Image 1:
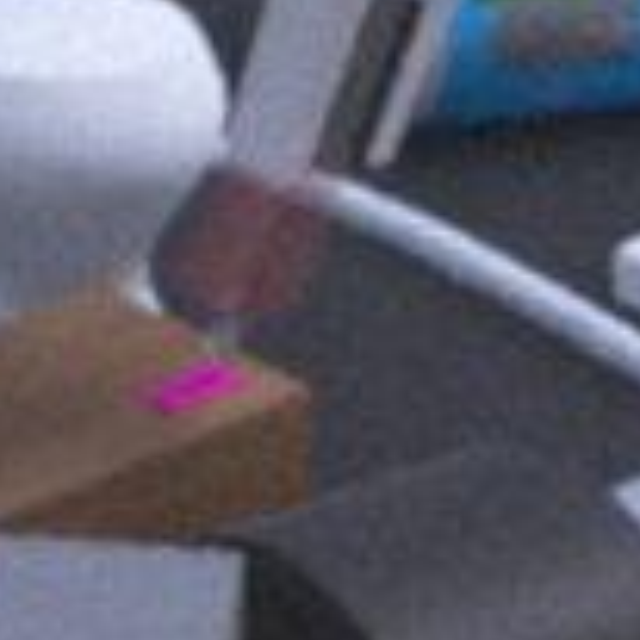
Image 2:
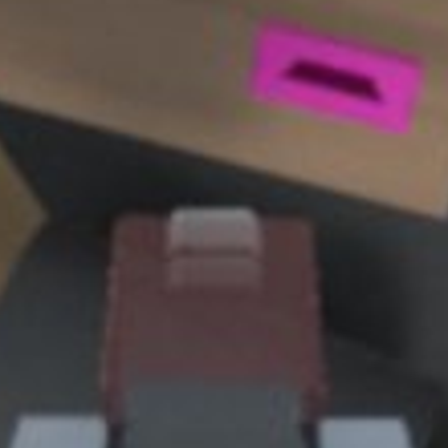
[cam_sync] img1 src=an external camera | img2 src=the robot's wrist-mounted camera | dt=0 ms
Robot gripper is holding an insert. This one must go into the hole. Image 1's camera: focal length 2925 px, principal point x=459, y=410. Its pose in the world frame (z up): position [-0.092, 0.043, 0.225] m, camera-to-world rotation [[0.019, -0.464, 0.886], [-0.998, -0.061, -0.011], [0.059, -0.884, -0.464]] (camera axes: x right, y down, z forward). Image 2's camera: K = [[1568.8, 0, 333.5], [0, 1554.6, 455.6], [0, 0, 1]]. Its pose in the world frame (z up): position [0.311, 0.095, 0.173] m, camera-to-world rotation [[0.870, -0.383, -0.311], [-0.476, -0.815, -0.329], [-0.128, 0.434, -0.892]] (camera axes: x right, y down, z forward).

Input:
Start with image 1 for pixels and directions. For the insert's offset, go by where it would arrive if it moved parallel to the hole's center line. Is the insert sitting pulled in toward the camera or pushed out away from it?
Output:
Pulled in toward the camera, 13.0 mm.

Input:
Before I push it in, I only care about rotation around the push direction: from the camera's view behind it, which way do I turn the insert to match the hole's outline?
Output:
Clockwise

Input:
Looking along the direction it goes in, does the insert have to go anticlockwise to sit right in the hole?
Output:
No
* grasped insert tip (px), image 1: x=216, y=355
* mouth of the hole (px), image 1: x=194, y=383
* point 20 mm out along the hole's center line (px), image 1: x=196, y=257
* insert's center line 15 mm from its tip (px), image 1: x=251, y=260
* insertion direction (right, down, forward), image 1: [-0.06, 0.88, 0.46]
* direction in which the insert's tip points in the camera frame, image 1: [-0.34, 0.85, 0.40]
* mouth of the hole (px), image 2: x=333, y=79
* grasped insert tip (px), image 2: x=214, y=214
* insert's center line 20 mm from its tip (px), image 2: x=213, y=345
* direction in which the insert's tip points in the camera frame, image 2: [-0.06, -0.63, 0.77]
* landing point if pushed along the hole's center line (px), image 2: x=237, y=179
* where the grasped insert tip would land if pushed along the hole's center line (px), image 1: x=214, y=427

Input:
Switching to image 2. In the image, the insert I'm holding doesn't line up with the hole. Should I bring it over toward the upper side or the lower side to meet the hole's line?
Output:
upper

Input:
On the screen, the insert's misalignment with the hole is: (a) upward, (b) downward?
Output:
(b) downward
